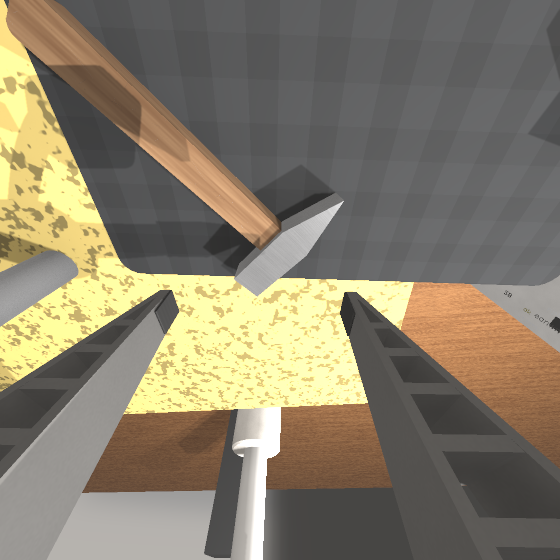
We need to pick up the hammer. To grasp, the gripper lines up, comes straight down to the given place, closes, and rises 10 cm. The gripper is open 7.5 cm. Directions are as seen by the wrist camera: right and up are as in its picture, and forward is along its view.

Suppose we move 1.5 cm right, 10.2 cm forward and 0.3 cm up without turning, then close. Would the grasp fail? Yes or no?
Yes

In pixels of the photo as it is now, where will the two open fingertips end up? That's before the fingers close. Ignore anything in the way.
(246, 286) and (326, 287)
